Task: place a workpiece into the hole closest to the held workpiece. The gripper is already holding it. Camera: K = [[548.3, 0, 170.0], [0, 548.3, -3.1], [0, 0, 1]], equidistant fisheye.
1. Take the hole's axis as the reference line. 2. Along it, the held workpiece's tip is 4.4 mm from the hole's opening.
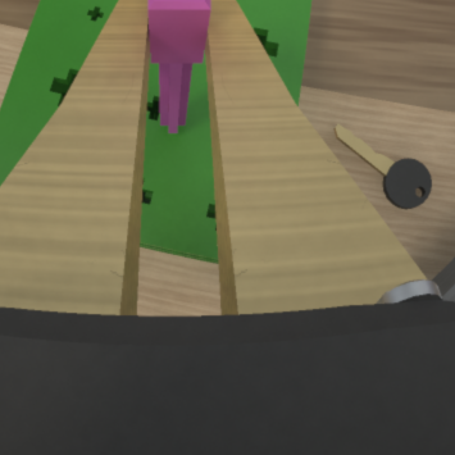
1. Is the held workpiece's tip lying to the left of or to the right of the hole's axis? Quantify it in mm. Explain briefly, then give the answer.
Bottom at [172, 121], hole at [155, 108]
Gap along the axis ≈ 4.4 mm
Pushed straight in, it lands at [172, 125]
Its miss has a component of 15.7 px right
Scale that way ≈ 3.24 px/mm
Offset = 15.7 / 3.24 = 4.8 mm
Answer: right, 4.8 mm

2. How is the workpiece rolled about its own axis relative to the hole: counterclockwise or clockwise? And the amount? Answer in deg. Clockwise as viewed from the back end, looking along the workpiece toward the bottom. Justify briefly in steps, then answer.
Across its bottom, its midline runs from [160, 121] to [185, 121]
Matched to the hole, that would run from [160, 118] to [184, 124]
So it's rolled about 13° counterclockwise
Answer: counterclockwise, 13°

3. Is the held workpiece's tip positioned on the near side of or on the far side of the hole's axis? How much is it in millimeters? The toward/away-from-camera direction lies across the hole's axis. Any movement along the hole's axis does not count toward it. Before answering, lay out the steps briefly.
Bottom at [172, 121], hole at [155, 108]
Gap along the axis ≈ 4.4 mm
Pushed straight in, it lands at [172, 125]
Its miss has a component of 18.9 px to the near side
Scale that way ≈ 3.06 px/mm
Offset = 18.9 / 3.06 = 6.2 mm
Answer: near side, 6.2 mm

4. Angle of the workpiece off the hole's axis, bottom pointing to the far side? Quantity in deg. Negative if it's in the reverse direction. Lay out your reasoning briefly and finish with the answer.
If it were straight, the workpiece would be seen about 17° from end-on
It's seen about 17° from end-on
Its back end leans 17 - 17 = 0°
Answer: 0

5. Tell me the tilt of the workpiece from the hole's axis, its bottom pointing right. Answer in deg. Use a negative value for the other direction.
-1

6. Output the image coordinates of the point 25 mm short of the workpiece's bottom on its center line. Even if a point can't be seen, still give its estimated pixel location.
[174, 92]

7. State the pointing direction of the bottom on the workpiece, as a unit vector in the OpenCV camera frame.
[-0.01, 0.51, 0.86]

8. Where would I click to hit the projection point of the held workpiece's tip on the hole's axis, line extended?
[155, 103]

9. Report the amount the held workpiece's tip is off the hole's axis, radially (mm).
7.8 mm
